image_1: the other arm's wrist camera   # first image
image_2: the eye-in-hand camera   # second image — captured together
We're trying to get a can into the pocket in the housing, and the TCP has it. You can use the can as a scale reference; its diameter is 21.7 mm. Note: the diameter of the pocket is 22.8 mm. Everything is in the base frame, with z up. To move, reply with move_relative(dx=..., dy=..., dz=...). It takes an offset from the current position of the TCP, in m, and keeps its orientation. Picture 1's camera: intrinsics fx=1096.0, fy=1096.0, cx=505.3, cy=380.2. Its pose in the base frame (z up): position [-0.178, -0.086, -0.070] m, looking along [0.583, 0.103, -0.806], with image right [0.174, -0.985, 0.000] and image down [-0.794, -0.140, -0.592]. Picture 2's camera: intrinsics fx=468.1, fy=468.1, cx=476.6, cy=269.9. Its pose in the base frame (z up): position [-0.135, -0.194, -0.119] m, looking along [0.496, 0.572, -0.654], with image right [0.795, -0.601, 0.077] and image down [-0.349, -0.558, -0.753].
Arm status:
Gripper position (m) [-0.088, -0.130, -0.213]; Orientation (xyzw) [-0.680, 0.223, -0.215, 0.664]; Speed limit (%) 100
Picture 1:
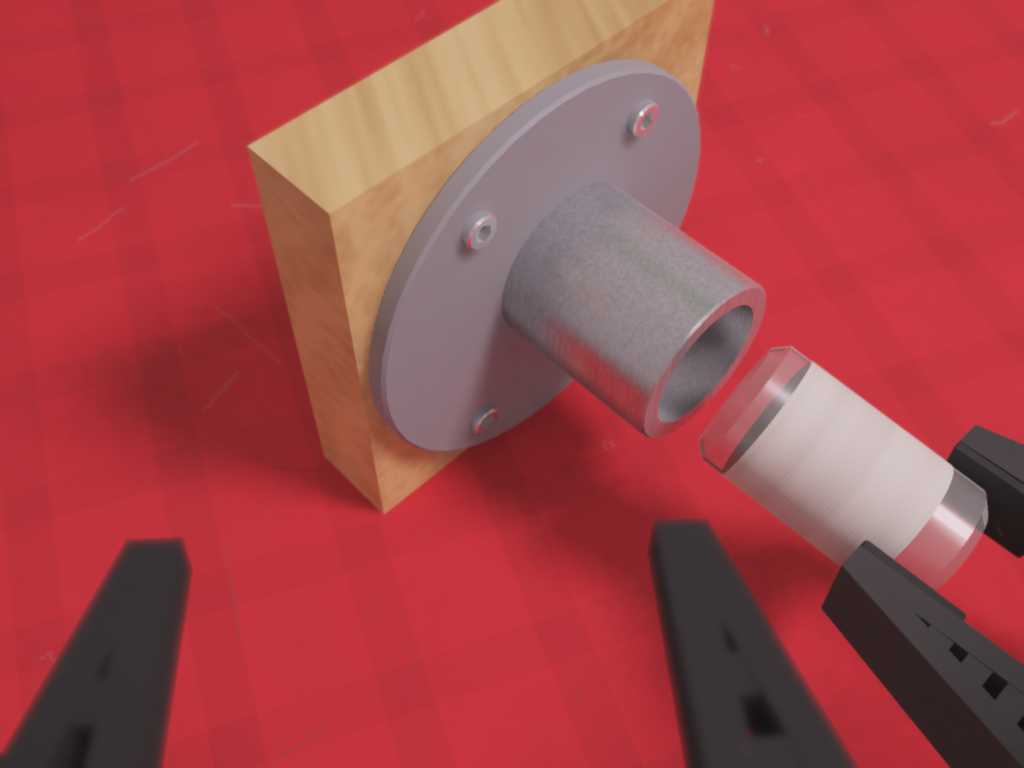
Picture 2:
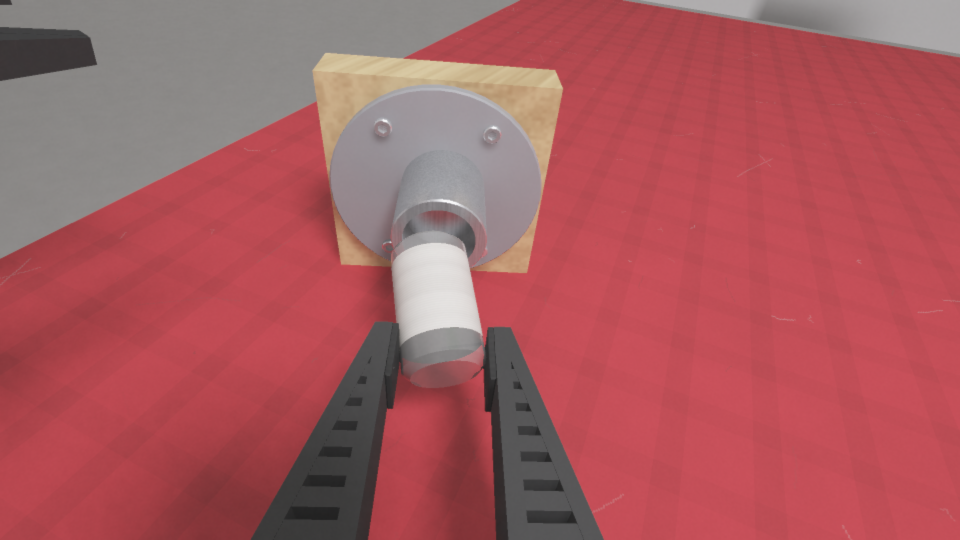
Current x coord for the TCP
-0.088
